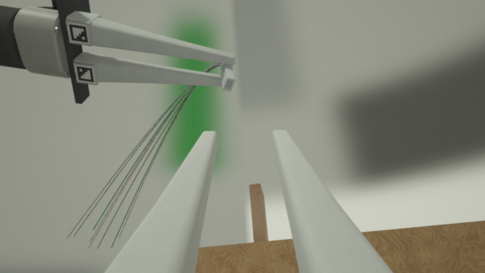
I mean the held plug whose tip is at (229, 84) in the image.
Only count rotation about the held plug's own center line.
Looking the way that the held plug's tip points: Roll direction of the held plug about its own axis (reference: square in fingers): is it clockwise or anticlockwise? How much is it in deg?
anticlockwise, 13 deg
